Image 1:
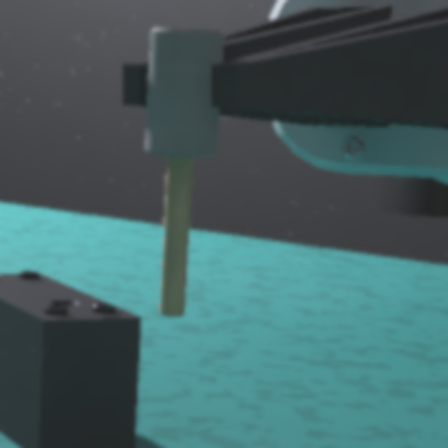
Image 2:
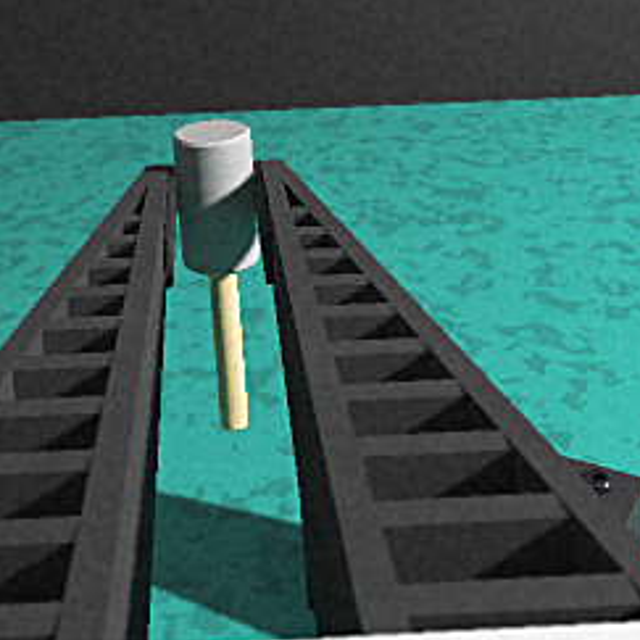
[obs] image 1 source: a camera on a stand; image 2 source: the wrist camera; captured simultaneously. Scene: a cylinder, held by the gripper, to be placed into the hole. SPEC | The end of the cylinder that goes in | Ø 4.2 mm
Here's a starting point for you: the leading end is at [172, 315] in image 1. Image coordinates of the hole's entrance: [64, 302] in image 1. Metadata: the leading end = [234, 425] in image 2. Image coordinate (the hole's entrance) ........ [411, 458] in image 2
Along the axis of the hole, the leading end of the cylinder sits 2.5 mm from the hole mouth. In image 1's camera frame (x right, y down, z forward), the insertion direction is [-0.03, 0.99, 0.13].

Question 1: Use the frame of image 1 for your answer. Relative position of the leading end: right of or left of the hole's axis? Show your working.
Leading end at [172, 315], hole at [64, 302]
Gap along the axis ≈ 2.5 mm
Pushed straight in, it lands at [171, 330]
Its miss has a component of 107.4 px right
Scale that way ≈ 5.89 px/mm
Offset = 107.4 / 5.89 = 18.2 mm
Answer: Right
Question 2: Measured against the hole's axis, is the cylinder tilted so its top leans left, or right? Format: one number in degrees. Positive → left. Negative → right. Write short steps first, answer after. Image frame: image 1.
Leading end at [172, 315]
30 mm back along its center line: [181, 130]
If it were straight, that would be at [181, 130]
The difference has a component of 0.0 px left
At about 6.29 px/mm, that's 0.0 / 6.29 = 0.0 mm
Its top leans asin(0.0 / 30) = 0° that way
Answer: 0
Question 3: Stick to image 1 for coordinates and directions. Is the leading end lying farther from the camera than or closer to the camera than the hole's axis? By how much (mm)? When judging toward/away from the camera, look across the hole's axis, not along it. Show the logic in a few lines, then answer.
Image 1: leading end at [172, 315], hole at [64, 302]
Image 2: leading end at [234, 425], hole at [411, 458]
Let g be the gap along the axis, d the offset away from image 1's camera, and s the offset to the right in image 1
s ≈ 18.2 mm
In image 1 it looks -1.2 mm out along the axis: 0.98 g + 0.18 d - 0.01 s = -1.2
In image 2 it looks -26.3 mm across the axis (right is positive): 0.61 d - 0.79 s = -26.3
Solving: g = 2.6 mm, d = -19.5 mm
Answer: 19.5 mm closer
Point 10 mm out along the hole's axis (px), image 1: [67, 246]
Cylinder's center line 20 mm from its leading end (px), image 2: [224, 300]
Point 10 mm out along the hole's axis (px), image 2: [407, 393]
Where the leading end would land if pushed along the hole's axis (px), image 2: [235, 440]
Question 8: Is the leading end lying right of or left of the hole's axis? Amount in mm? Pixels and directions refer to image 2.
25.9 mm left
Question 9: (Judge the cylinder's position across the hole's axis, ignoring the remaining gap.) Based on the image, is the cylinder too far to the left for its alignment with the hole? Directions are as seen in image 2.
Yes
